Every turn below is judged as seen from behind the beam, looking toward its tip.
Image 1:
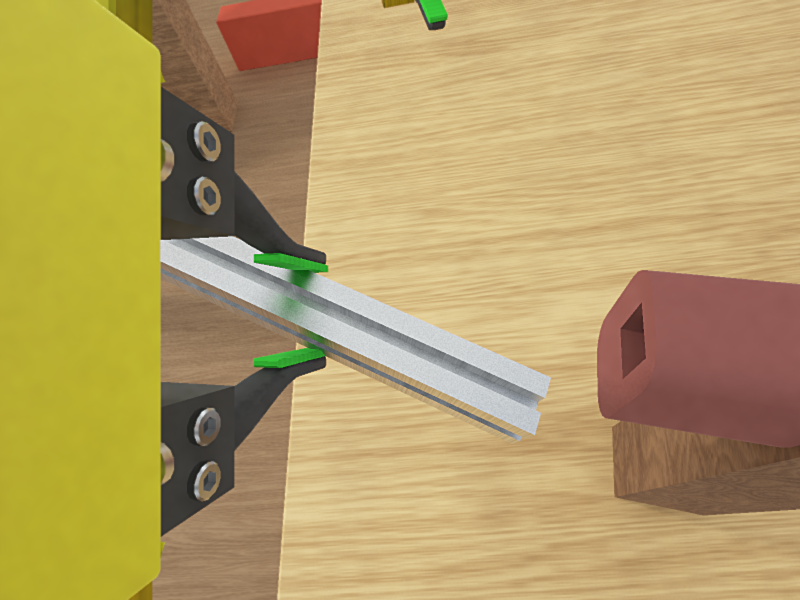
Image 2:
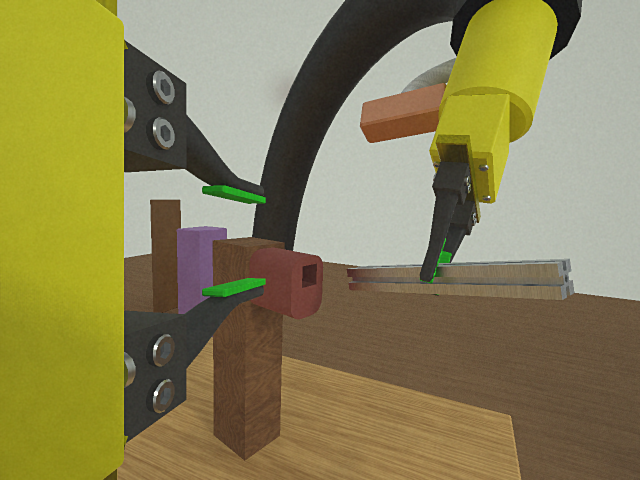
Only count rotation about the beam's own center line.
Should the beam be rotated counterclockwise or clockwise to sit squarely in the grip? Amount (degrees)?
28.7° clockwise
